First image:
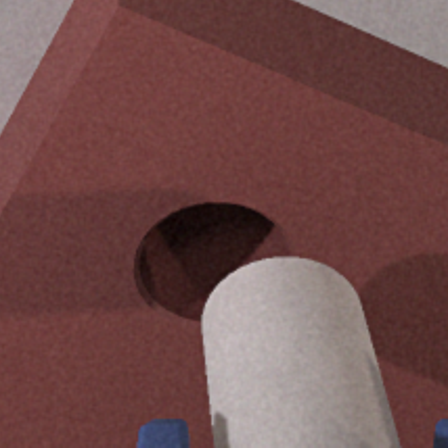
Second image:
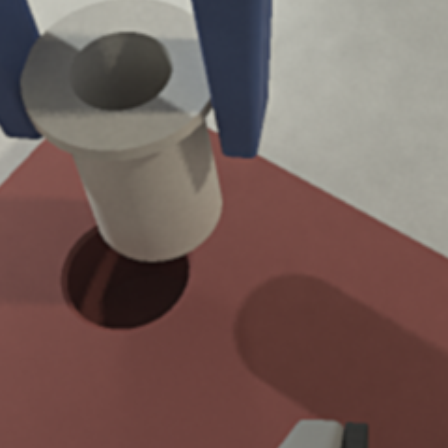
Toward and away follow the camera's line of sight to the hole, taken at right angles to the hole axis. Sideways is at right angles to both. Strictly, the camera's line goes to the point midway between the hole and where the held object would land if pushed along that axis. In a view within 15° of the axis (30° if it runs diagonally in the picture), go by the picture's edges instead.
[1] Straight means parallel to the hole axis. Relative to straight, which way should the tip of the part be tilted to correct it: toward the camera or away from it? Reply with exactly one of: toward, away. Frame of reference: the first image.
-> toward
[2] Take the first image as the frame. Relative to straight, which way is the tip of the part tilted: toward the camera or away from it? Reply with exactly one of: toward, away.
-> away
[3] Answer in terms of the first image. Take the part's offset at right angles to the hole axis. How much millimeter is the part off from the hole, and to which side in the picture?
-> 6.1 mm to the right
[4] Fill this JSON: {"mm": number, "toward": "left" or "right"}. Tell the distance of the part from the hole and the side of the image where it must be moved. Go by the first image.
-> {"mm": 6.1, "toward": "left"}
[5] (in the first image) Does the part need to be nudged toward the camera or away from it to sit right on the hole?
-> Away from it
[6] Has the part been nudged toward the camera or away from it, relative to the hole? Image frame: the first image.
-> Toward it
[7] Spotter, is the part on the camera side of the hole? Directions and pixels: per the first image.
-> Yes
